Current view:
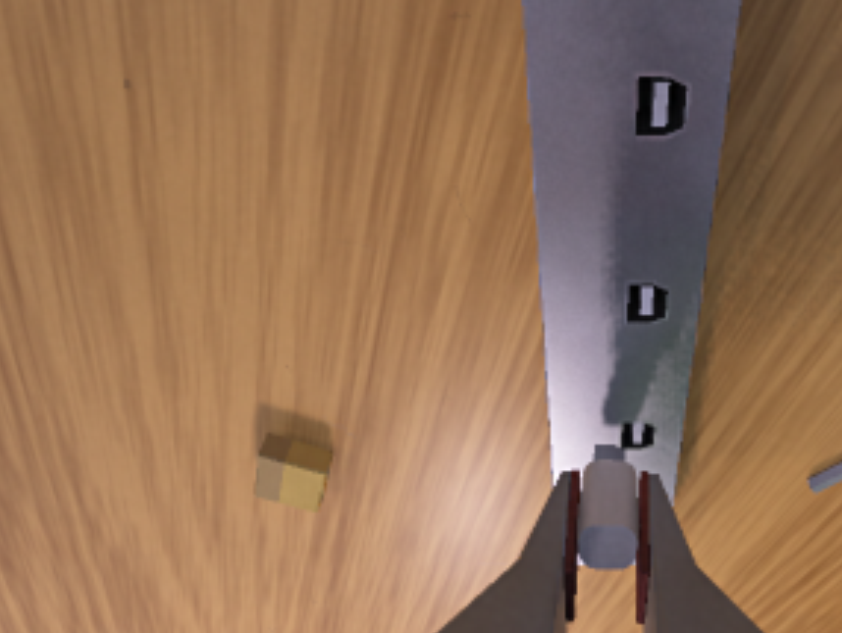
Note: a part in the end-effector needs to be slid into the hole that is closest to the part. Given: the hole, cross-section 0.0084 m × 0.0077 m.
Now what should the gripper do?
Swing the part's rear end 22 degrees away from the camera, pivoting on its tip. Shift the part 6.8 mm right and 2.1 mm toward the camera. Then push it straight in.
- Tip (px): [610, 460]
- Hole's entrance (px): [637, 435]
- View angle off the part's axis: 23 degrees
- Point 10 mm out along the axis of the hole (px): [639, 465]
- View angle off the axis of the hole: 43 degrees
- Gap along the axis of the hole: 5.8 mm
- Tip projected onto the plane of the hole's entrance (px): [609, 443]
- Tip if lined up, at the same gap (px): [638, 452]
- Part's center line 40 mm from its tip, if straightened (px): [612, 601]
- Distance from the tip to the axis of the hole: 7.1 mm
